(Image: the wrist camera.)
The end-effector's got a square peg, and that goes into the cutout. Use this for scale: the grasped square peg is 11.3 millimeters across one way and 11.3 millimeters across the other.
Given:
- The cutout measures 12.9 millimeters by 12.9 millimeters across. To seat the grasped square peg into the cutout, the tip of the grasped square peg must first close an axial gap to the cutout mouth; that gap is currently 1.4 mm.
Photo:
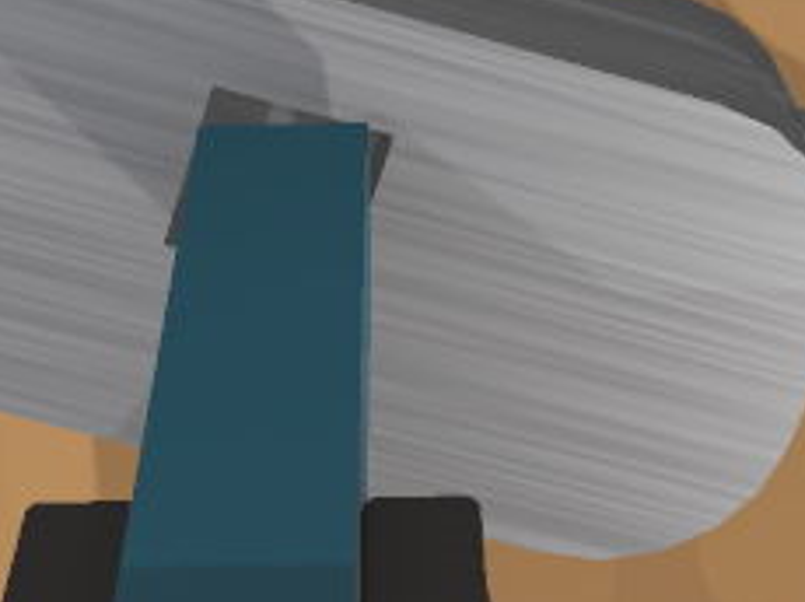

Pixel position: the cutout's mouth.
x=277, y=190

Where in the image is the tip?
x=286, y=190

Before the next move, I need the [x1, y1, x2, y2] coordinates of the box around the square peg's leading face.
[208, 125, 363, 254]

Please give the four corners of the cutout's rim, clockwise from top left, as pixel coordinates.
x=212, y=85, x=394, y=135, x=340, y=292, x=163, y=244

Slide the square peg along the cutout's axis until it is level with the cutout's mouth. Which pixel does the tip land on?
x=287, y=179

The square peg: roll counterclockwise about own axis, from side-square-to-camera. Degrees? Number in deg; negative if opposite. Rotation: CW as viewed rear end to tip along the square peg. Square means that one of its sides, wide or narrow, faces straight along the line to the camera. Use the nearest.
7

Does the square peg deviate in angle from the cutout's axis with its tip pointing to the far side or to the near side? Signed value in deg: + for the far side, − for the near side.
-3

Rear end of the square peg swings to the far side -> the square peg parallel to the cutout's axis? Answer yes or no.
No

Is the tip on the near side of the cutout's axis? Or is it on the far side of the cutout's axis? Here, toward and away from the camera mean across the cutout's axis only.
Near side

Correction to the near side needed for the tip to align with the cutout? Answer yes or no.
No

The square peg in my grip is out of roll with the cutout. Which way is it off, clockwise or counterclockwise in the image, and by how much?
Counterclockwise, by 18°.

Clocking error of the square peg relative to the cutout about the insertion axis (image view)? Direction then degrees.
CCW 18 deg

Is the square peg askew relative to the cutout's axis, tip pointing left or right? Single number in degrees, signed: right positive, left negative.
0
